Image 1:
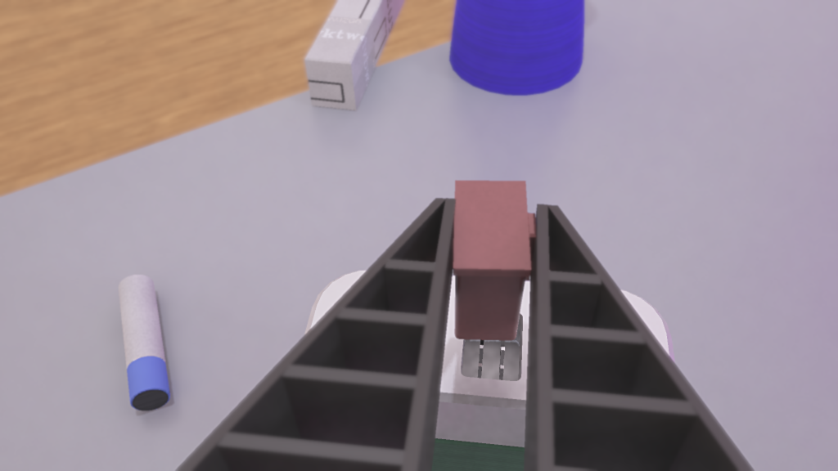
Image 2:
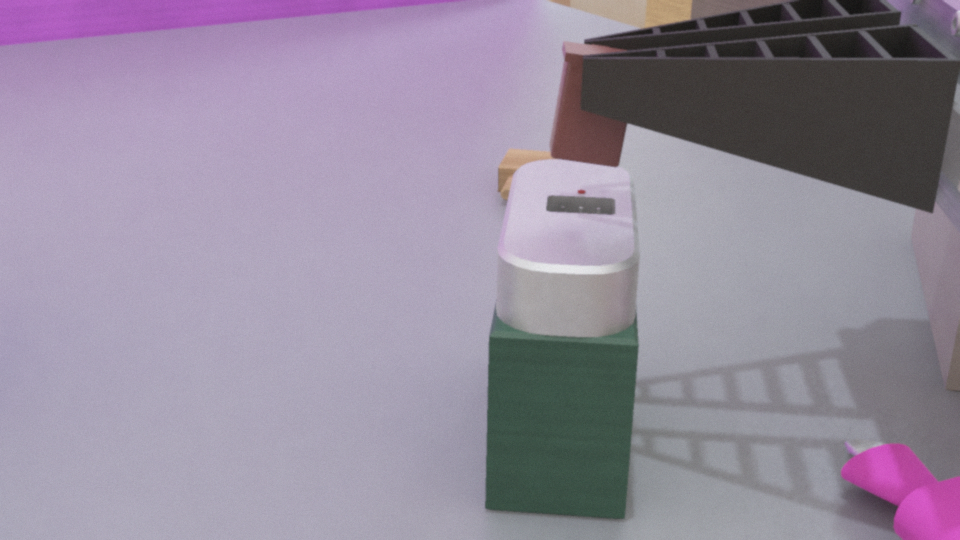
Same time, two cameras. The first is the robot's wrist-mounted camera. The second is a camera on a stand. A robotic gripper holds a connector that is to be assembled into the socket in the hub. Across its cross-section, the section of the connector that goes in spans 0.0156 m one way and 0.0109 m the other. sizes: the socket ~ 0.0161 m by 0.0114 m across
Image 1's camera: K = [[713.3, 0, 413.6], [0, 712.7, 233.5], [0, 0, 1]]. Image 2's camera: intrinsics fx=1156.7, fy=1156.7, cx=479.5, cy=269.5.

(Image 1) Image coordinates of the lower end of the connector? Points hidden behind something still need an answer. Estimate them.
(484, 302)
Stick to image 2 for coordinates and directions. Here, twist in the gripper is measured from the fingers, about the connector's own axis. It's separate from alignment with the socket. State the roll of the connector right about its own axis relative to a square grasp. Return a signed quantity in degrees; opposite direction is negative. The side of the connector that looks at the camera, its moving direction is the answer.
4
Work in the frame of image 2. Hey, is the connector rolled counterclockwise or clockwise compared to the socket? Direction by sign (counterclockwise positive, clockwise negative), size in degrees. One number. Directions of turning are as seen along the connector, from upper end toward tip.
4
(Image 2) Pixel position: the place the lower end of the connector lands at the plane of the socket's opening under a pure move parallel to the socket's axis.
(580, 207)
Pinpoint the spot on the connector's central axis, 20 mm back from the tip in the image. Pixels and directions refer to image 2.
(599, 70)
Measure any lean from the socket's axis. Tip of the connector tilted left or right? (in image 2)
Left
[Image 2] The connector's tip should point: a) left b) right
b
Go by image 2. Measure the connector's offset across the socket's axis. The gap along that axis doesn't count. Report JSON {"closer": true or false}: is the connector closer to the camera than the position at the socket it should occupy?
{"closer": true}
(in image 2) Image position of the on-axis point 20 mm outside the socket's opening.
(585, 122)
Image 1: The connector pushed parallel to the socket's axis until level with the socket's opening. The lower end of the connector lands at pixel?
(482, 342)
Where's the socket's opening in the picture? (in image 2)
(580, 204)
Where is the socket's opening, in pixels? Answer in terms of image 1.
(492, 343)
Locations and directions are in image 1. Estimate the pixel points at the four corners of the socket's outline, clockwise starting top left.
(466, 307), (523, 312), (521, 381), (459, 376)
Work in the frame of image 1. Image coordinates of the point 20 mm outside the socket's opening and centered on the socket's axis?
(498, 277)
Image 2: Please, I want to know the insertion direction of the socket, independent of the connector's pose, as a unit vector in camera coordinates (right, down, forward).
[-0.02, 0.92, 0.40]
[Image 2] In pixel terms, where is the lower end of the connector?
(583, 155)
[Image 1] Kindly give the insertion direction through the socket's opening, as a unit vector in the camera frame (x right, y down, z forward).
[0.03, 0.68, 0.73]
